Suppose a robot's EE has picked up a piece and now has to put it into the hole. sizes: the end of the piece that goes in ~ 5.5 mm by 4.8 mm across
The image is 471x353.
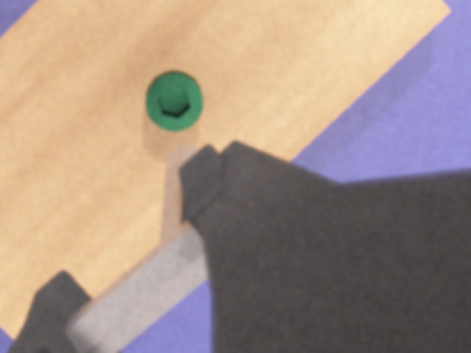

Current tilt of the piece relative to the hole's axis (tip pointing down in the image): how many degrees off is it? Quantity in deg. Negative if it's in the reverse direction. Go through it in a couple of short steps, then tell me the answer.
Tip at [185, 161]
30 mm back along its center line: [186, 231]
If it were straight, that would be at [192, 226]
The difference has a component of 5.3 px down in the image
At about 9.39 px/mm, that's 5.3 / 9.39 = 0.6 mm
Its back end leans asin(0.6 / 30) = 1° that way, so its tip points up in the image
Answer: -1
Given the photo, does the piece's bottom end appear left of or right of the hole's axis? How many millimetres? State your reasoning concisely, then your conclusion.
Tip at [185, 161], hole at [174, 103]
Gap along the axis ≈ 43.7 mm
Pushed straight in, it lands at [180, 109]
Its miss has a component of 6.1 px right
Scale that way ≈ 5.37 px/mm
Offset = 6.1 / 5.37 = 1.1 mm
Answer: Right, 1.1 mm
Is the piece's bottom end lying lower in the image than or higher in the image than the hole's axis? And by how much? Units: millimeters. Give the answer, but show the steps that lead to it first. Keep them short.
Tip at [185, 161], hole at [174, 103]
Gap along the axis ≈ 43.7 mm
Pushed straight in, it lands at [180, 109]
Its miss has a component of 6.0 px down in the image
Scale that way ≈ 5.3 px/mm
Offset = 6.0 / 5.3 = 1.1 mm
Answer: Lower, 1.1 mm
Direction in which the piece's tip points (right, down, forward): [0.04, -0.14, 0.99]
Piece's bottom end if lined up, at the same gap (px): [177, 153]
